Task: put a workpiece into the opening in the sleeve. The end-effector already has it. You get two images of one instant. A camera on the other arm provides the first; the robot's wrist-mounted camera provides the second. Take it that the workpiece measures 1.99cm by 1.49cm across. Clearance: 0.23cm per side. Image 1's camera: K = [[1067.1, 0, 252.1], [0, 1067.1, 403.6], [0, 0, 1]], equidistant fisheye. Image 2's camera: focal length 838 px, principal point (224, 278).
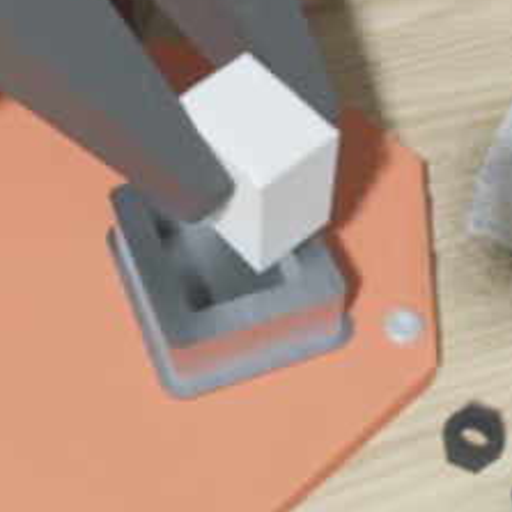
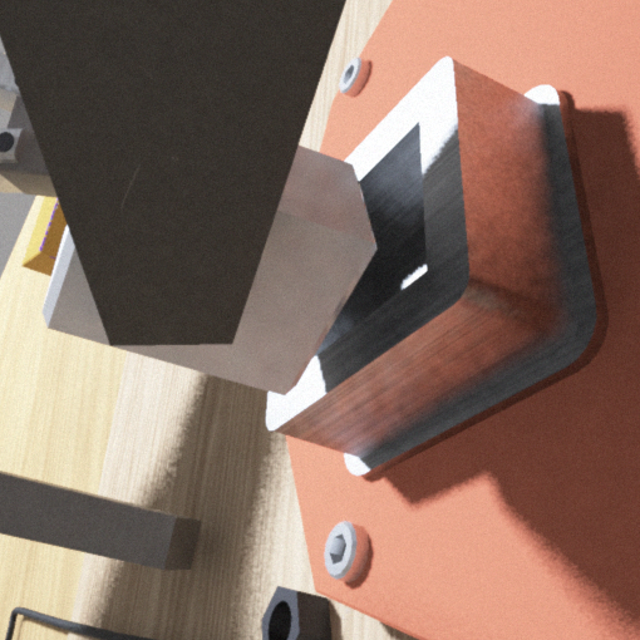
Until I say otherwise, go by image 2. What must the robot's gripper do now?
Tilt the workpiece's rear end 3 degrees up in the image and 6 degrees closer to the camera, pivoting on its leading end. Roll it 20 degrees clockwise, as seen from its rear end. Move the workpiece 3.9 mm up in the image and 4.6 mm farther from the camera. Then guide it straight in.
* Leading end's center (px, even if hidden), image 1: (253, 210)
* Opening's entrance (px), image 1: (222, 238)
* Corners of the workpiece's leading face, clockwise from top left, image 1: (188, 197), (247, 155), (319, 223), (260, 268)
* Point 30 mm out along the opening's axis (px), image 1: (214, 114)
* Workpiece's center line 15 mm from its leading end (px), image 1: (253, 158)
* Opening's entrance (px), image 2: (353, 252)
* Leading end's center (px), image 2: (327, 281)
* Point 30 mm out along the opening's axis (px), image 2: (94, 149)
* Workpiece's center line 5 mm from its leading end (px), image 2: (283, 267)
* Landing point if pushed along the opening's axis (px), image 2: (357, 293)
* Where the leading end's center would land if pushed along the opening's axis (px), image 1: (254, 223)
